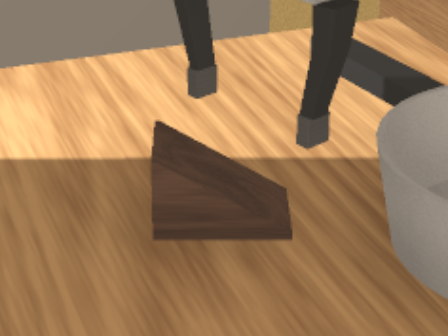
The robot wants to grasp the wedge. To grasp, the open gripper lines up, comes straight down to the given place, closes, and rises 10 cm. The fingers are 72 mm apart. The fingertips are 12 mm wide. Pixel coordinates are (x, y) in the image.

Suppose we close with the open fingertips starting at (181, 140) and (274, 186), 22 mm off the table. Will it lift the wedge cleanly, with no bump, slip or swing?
No.
